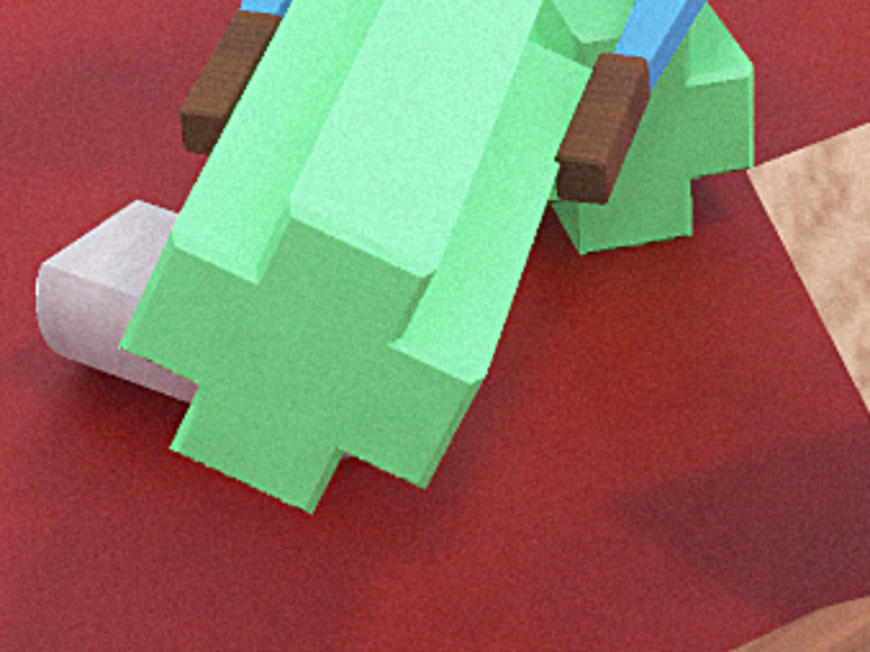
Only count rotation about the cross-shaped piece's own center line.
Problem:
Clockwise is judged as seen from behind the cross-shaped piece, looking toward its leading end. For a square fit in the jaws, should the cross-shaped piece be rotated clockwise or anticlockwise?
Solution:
clockwise

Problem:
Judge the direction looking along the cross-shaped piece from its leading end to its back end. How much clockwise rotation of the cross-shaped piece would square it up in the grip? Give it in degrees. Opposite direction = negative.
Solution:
-25

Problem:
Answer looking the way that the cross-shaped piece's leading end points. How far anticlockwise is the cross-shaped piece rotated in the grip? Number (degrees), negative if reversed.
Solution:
+25
